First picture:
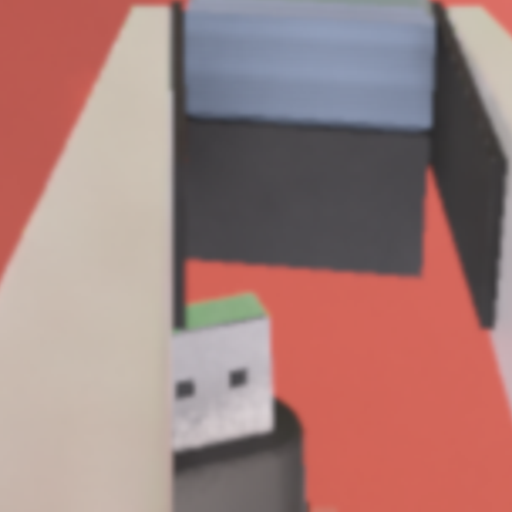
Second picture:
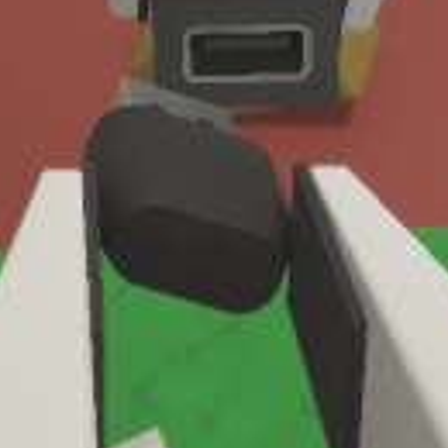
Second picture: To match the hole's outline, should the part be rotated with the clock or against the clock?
against
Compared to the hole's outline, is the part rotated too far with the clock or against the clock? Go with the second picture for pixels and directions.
with
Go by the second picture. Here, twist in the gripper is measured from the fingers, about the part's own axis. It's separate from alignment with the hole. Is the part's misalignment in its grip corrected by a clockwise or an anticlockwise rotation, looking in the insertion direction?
Anticlockwise
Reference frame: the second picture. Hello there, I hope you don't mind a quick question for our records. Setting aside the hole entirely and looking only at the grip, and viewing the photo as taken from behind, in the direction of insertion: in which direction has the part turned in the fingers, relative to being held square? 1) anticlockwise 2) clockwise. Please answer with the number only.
2
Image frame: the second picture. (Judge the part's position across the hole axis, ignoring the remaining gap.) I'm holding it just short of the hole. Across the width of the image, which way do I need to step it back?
To the right.
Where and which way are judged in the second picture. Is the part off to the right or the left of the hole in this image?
The left
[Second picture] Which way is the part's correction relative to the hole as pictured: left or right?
Right
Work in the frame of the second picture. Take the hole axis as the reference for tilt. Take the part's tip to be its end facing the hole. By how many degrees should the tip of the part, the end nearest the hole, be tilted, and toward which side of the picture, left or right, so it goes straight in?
3° to the right
